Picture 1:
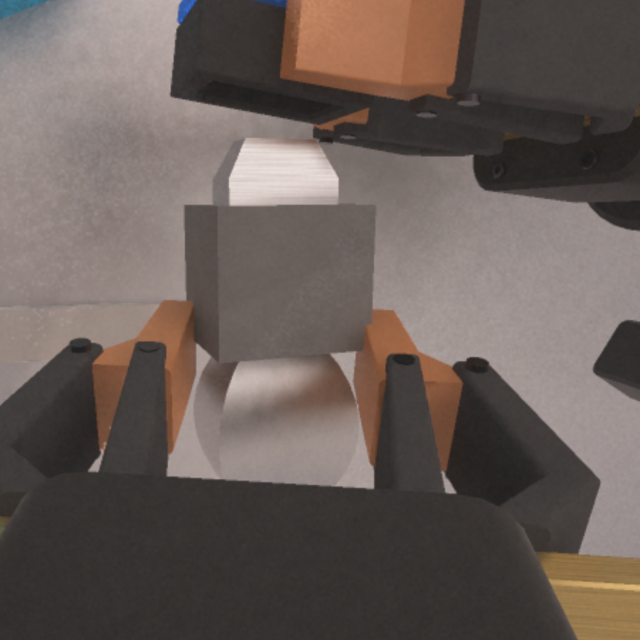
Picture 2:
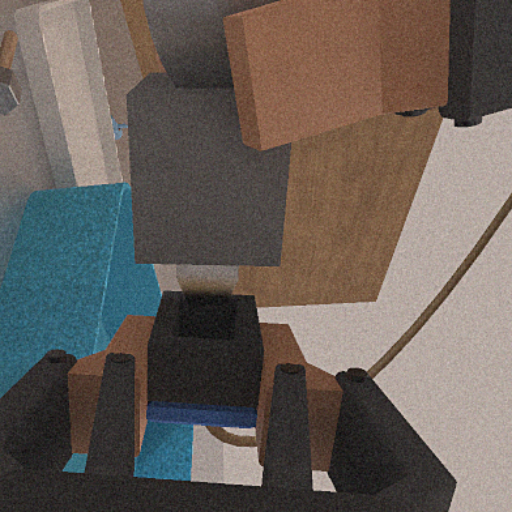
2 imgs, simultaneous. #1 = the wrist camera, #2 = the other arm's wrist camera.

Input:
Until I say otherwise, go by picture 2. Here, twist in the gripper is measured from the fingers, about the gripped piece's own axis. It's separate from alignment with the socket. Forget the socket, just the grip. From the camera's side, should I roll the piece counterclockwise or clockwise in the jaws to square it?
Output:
counterclockwise
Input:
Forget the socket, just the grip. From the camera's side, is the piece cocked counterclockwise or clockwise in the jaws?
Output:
clockwise
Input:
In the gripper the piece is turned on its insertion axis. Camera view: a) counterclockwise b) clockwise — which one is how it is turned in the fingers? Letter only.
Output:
b
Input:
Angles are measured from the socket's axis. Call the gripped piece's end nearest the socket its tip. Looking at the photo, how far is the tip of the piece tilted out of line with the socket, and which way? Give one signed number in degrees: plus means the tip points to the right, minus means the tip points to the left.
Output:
2°
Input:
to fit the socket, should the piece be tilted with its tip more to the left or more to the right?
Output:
left
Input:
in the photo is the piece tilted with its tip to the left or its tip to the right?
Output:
right
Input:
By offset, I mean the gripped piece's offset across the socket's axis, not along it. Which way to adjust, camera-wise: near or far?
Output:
Far.
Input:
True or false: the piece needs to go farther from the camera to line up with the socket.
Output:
True
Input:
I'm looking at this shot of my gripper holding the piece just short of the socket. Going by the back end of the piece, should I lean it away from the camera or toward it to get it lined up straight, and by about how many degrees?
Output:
Away from the camera, 8°
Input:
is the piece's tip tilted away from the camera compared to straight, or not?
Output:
yes
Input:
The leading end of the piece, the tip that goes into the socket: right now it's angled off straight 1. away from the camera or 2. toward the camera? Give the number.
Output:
1
